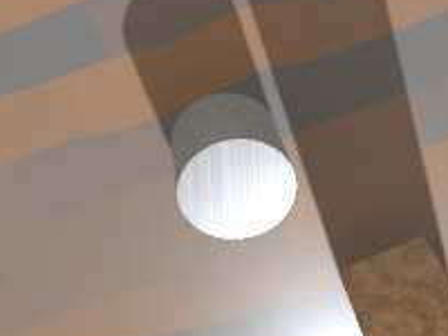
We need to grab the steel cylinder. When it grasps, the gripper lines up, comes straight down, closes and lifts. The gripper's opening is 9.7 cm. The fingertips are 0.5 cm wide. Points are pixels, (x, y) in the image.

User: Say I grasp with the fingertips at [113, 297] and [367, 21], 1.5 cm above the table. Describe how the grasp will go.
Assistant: It's held firmly, and lifts cleanly.
